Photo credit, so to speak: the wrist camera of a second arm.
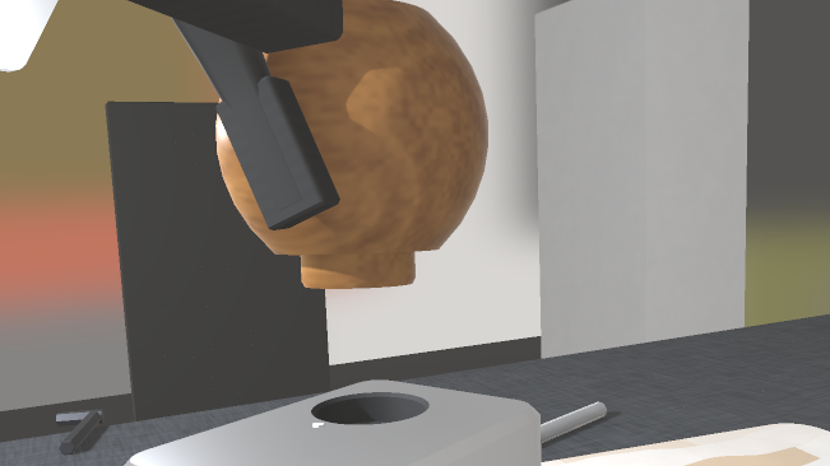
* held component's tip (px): [359, 284]
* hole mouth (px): [370, 407]
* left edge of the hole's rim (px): [315, 410]
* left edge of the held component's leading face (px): [304, 286]
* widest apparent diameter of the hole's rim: 110 px
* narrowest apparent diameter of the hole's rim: 30 px
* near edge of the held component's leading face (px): [359, 288]
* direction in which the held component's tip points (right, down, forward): [0.03, 1.00, 0.09]
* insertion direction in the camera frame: [0.04, 0.99, 0.13]
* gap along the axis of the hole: 25.2 mm
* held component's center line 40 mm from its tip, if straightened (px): [347, 61]
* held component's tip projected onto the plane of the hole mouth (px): [365, 416]

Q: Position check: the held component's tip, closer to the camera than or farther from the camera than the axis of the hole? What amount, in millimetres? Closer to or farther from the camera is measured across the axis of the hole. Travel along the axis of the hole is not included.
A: closer, 6.4 mm

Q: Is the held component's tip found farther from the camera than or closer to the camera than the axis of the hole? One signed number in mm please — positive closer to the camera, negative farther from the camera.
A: +6.4

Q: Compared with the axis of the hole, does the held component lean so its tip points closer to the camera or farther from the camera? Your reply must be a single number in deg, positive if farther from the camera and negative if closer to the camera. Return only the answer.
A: -3

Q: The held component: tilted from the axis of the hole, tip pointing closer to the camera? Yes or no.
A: yes

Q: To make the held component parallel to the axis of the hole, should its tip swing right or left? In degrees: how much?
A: right, 1°

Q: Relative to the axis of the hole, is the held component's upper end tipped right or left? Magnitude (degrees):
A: right, 1°
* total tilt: 3°
